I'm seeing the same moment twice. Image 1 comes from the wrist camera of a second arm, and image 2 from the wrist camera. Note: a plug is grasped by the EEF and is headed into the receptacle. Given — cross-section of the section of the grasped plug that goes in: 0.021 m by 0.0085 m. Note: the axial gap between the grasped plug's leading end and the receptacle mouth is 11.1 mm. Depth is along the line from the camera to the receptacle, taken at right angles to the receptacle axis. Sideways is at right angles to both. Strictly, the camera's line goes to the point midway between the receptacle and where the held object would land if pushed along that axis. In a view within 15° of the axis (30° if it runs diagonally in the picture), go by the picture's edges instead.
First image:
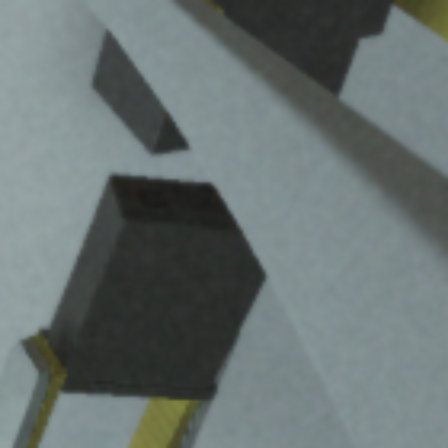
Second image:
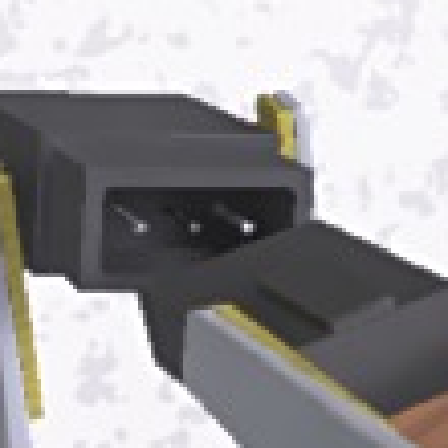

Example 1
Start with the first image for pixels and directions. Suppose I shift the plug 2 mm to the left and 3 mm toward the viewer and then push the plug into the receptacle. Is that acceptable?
No. That move goes the wrong way. Tilt the plug's rear end 2 deg to the right, pivoting on its leading end. Twist it 19 deg clockwise, as seen from its rear end. Move the plug 2 mm to the left and 3 mm away from the viewer. Then guide it straight in.
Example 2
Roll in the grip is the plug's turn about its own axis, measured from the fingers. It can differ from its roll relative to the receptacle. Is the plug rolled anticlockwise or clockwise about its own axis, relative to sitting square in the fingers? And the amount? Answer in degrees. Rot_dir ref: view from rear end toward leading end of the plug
19 deg anticlockwise
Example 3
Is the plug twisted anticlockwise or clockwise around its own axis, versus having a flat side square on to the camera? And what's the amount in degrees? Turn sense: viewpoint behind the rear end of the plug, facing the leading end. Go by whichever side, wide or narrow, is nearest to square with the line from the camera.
29 deg clockwise
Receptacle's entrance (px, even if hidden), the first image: (213, 104)
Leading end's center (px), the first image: (200, 202)
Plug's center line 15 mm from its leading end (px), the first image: (157, 300)
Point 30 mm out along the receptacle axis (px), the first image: (140, 304)
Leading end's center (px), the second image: (239, 291)
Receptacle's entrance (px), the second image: (199, 230)
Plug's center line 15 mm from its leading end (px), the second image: (308, 332)
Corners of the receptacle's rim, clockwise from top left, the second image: (103, 186), (297, 187), (290, 273), (98, 274)
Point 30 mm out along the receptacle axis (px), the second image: (320, 309)
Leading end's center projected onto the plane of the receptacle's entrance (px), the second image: (199, 263)
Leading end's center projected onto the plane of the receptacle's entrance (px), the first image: (228, 122)
